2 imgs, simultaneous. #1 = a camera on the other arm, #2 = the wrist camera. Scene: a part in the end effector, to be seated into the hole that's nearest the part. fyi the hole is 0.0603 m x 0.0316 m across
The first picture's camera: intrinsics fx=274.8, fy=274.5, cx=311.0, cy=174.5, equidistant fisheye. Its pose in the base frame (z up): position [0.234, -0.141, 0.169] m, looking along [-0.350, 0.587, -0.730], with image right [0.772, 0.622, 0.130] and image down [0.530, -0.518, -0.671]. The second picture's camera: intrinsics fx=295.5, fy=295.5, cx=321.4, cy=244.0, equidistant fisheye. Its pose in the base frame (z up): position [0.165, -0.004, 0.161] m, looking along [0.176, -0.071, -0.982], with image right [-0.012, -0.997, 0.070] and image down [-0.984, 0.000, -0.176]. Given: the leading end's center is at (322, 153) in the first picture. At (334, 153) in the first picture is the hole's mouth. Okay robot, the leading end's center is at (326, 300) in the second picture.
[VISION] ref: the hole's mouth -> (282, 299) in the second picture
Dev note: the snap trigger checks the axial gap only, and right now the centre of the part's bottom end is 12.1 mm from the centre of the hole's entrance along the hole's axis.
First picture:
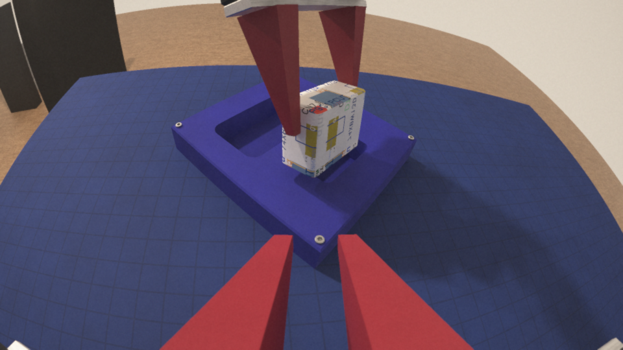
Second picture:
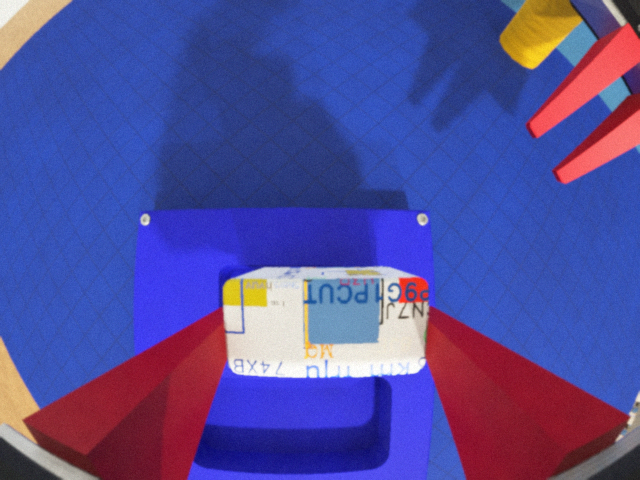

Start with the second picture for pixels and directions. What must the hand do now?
Tilt the part's tail end 4.7 degrees to the right and 9.8 degrees toward the top of the picture, pivoting on its leading end. Move the part 18.8 mm to the left. Then guide it straight in.
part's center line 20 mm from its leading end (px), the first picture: (324, 128)
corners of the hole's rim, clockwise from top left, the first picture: (294, 161), (339, 128), (369, 146), (328, 185)
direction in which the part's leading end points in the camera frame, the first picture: [-0.05, 0.79, 0.61]
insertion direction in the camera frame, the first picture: [-0.13, 0.67, 0.73]
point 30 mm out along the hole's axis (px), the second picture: (277, 300)
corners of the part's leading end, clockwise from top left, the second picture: (260, 269), (391, 268), (390, 329), (262, 330)
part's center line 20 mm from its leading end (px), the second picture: (326, 311)
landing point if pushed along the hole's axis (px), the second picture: (323, 300)
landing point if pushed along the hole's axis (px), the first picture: (319, 165)
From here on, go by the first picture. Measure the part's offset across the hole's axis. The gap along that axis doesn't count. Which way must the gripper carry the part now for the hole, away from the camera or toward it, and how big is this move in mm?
Away from the camera, 16.5 mm.
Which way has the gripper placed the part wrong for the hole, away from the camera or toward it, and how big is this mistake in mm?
Toward the camera, 16.5 mm.
